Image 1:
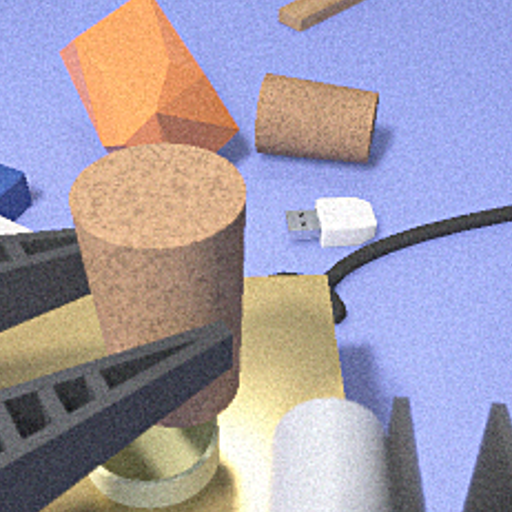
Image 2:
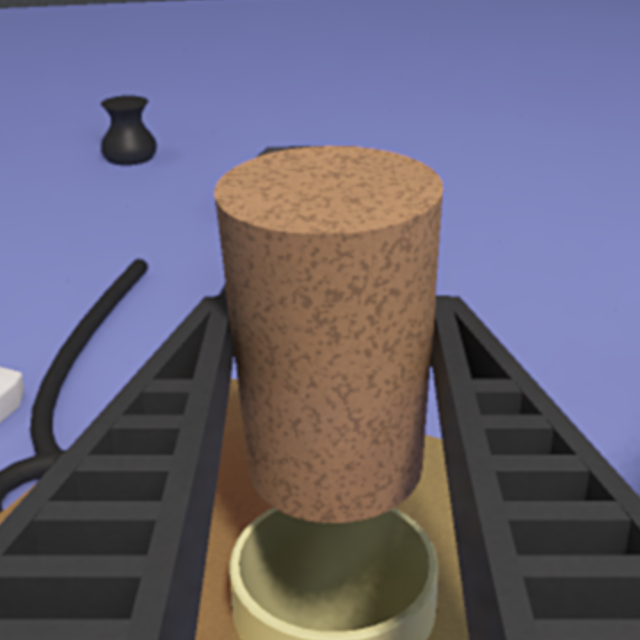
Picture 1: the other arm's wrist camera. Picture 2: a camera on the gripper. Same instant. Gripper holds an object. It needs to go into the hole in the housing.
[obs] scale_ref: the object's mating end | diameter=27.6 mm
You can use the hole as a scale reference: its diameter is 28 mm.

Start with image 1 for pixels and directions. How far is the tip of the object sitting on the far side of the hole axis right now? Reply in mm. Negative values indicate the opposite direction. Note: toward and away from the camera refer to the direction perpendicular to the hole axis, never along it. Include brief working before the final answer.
Image 1: lower end at (178, 381), hole at (149, 428)
Image 2: lower end at (335, 464), hole at (334, 559)
Let g be the gap along the axis, d the offset away from image 1's camera, and s the offset to the right in image 1
s ≈ 7.3 mm
In image 1 it looks 9.0 mm out along the axis: 0.64 g + 0.77 d - 0.02 s = 9.0
In image 2 it looks 0.2 mm across the axis (right is positive): -0.94 d + 0.35 s = 0.2
Solving: g = 11.3 mm, d = 2.5 mm
So: 2.5

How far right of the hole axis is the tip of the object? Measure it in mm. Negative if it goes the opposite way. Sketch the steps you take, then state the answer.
Lower end at (178, 381), hole at (149, 428)
Gap along the axis ≈ 11.3 mm
Pushed straight in, it lands at (181, 416)
Its miss has a component of 33.5 px right
Scale that way ≈ 4.58 px/mm
Offset = 33.5 / 4.58 = 7.3 mm
So: 7.3
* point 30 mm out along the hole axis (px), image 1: (134, 326)
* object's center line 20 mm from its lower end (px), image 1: (170, 307)
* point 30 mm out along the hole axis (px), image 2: (334, 387)
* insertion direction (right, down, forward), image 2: [0.00, 0.89, 0.45]
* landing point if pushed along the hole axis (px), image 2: (335, 523)

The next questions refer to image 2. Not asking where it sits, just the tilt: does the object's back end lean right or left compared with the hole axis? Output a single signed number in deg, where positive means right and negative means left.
-1
